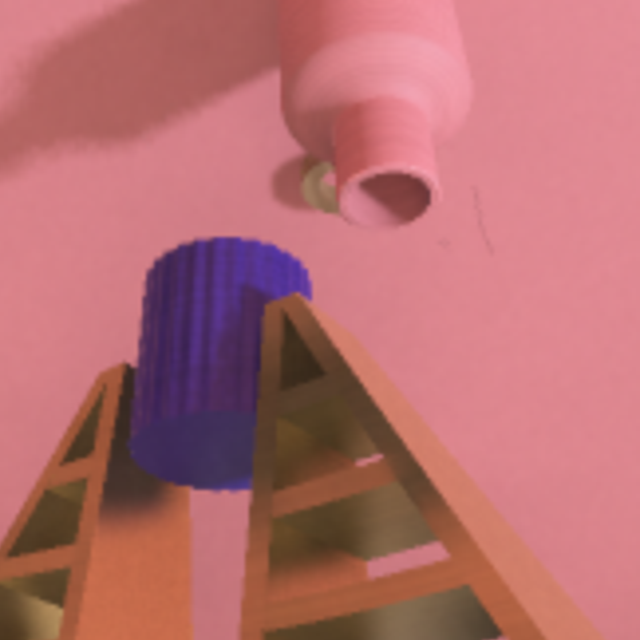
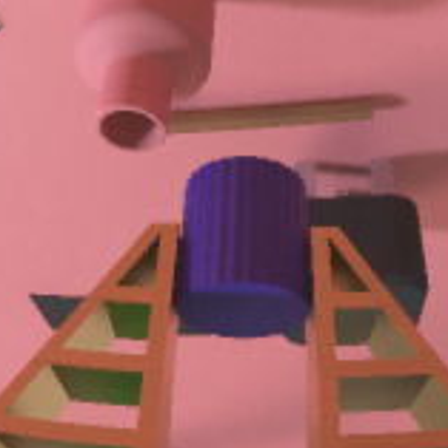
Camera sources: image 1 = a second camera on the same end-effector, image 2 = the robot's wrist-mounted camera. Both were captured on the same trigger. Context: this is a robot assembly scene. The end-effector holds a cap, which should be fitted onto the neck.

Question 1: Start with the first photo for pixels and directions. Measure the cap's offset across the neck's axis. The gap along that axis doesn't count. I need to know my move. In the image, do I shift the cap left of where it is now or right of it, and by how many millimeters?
Right of it, 19.7 mm
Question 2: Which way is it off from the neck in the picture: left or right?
Left
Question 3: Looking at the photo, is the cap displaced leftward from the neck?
Yes
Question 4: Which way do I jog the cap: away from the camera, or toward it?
toward
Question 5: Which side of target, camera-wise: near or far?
Far.
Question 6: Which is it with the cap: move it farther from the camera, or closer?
Move it closer to the camera, 5.9 mm.
